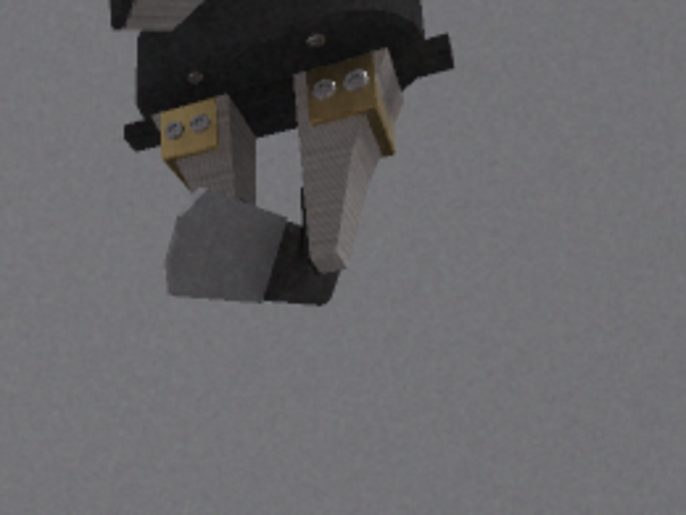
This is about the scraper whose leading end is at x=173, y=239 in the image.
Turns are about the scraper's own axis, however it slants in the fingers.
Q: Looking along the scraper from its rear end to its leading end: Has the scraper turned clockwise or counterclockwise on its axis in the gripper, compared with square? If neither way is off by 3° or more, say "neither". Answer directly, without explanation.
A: Counterclockwise
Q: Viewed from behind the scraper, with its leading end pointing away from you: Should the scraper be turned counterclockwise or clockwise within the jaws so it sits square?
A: Clockwise
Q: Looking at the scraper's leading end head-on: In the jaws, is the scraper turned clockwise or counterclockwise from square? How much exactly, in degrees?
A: Clockwise, 23.2°
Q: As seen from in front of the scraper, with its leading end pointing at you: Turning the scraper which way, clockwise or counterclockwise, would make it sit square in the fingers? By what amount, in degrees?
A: Counterclockwise, 23.2°
